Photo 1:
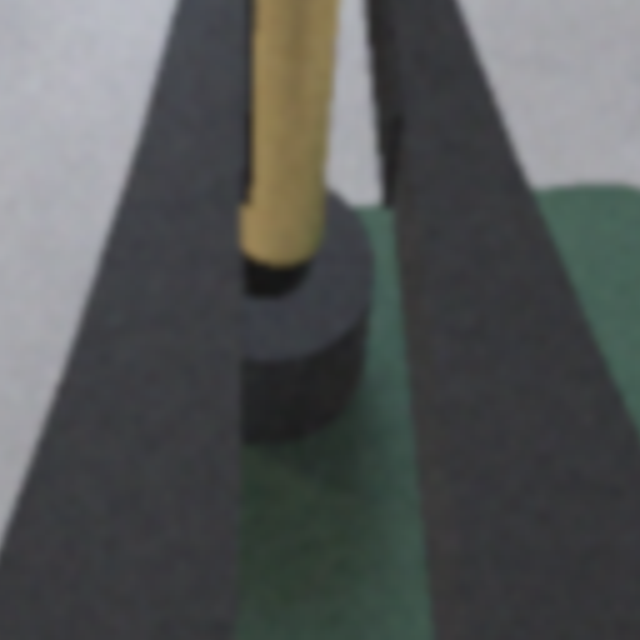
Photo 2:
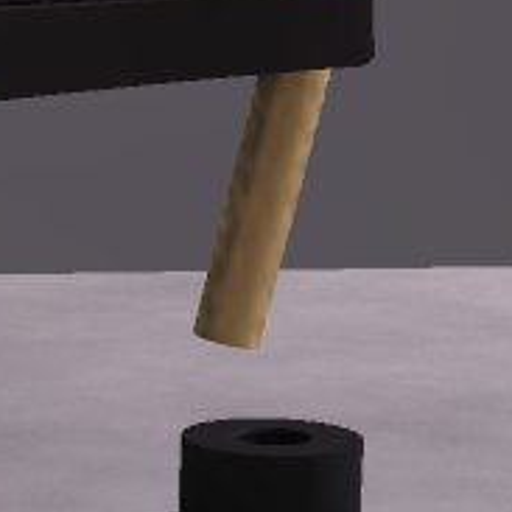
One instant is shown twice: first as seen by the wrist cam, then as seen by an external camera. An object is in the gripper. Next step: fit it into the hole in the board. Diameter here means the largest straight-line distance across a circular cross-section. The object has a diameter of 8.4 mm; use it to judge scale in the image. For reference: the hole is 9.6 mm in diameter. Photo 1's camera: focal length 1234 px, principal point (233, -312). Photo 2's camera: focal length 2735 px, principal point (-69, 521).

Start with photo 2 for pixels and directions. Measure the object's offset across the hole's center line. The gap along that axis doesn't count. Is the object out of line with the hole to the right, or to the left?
left
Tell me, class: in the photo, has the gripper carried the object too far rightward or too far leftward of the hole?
It has carried it too far leftward.
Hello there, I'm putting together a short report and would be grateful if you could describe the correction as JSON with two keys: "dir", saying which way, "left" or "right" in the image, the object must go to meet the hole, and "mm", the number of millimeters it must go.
{"dir": "right", "mm": 6.2}
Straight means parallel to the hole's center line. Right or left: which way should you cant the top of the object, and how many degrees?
Left, 12 degrees
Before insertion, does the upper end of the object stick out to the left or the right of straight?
right
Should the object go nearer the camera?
No
